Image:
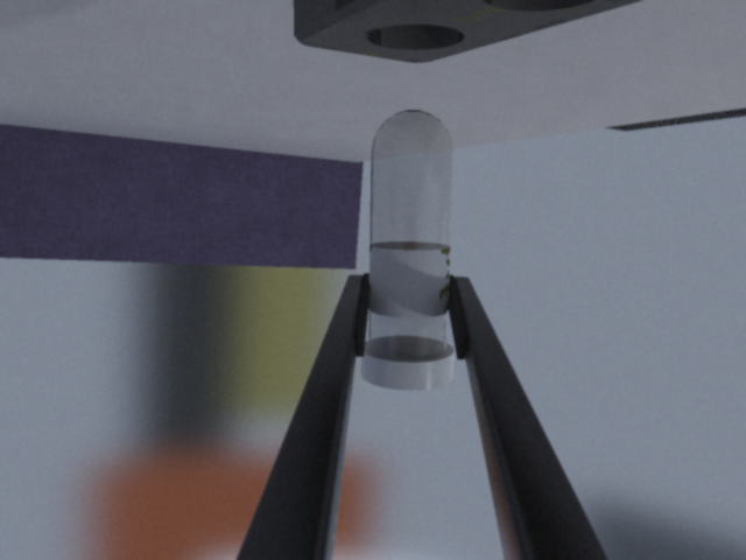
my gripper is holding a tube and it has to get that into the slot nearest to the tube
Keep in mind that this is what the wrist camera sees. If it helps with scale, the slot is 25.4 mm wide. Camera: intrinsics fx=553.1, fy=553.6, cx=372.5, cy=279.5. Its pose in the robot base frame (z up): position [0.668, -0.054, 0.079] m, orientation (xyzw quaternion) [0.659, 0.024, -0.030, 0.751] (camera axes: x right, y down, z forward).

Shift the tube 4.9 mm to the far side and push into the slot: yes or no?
Yes. It's already straight, so go ahead.
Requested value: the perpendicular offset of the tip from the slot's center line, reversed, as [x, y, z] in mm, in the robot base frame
[0.2, -4.9, -0.2]
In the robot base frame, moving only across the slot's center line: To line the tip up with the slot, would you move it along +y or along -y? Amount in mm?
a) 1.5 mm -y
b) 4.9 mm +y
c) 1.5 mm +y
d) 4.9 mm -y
d
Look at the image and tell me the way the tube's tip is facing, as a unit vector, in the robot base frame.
[-0.06, 0.04, -1.00]
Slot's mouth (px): [415, 38]
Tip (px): [413, 110]
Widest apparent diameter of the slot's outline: 98 px
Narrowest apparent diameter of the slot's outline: 26 px
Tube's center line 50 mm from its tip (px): [408, 301]
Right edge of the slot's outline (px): [464, 38]
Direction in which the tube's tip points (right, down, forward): [0.01, -0.99, -0.17]
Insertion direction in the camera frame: [0.01, -0.99, -0.17]
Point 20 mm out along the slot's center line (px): [413, 117]
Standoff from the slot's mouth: 18.7 mm
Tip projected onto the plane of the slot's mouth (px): [415, 33]
